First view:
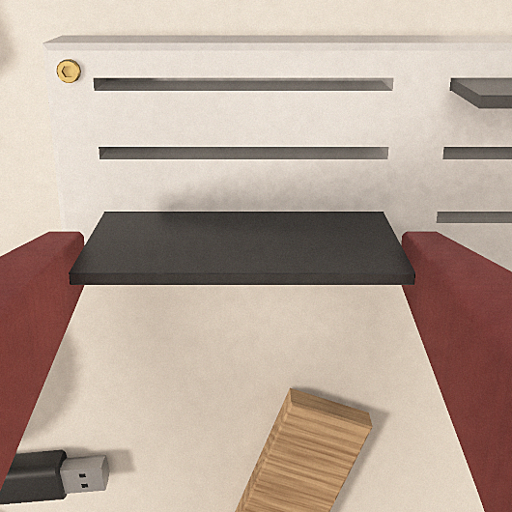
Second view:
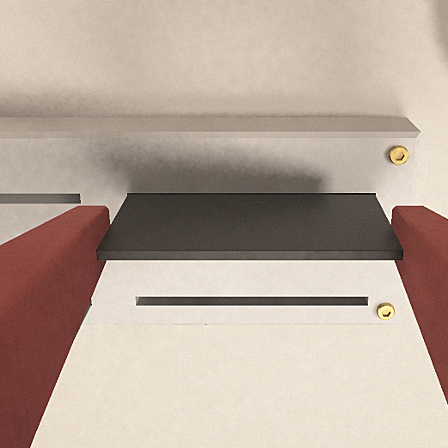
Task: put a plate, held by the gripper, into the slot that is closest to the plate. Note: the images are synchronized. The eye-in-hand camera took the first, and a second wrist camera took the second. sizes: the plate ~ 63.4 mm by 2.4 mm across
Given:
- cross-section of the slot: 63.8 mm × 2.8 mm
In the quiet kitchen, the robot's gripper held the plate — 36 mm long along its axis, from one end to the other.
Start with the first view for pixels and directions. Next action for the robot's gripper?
It's lined up and straight, so push it straight in.
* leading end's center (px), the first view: x=243, y=217
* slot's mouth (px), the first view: x=243, y=217
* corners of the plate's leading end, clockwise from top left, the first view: x=105, y=211, x=382, y=211, x=381, y=222, x=106, y=222
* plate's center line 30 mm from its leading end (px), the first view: x=242, y=267
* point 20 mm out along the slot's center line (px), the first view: x=243, y=248
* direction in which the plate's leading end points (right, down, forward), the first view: [0.00, -0.38, 0.93]
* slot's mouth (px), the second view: x=251, y=198
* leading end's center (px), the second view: x=251, y=199
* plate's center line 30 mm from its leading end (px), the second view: x=250, y=245
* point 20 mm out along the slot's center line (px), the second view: x=250, y=227
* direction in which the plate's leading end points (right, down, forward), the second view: [0.00, -0.38, 0.93]
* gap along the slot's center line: 0.2 mm
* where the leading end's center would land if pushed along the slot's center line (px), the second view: x=251, y=198
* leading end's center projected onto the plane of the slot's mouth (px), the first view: x=243, y=216
